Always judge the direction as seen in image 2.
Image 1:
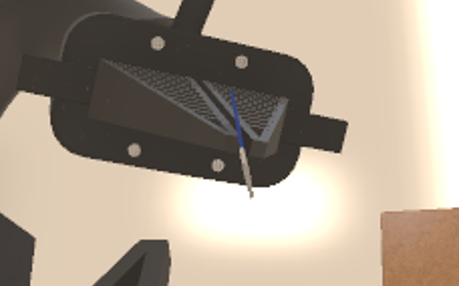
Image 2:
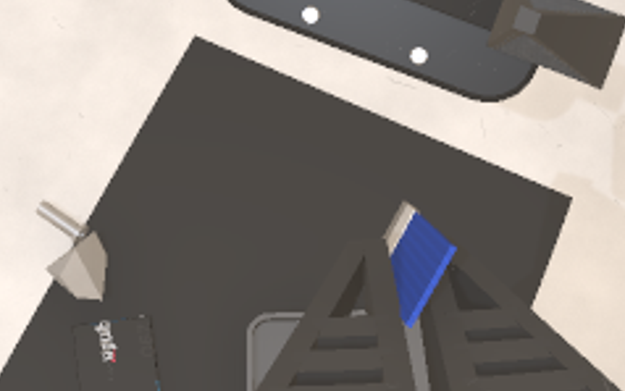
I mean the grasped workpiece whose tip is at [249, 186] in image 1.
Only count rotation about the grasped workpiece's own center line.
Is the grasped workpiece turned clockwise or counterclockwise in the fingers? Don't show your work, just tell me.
Clockwise
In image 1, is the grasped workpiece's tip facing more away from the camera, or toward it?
Toward
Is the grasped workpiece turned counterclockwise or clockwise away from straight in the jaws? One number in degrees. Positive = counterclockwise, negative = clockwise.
-29.9
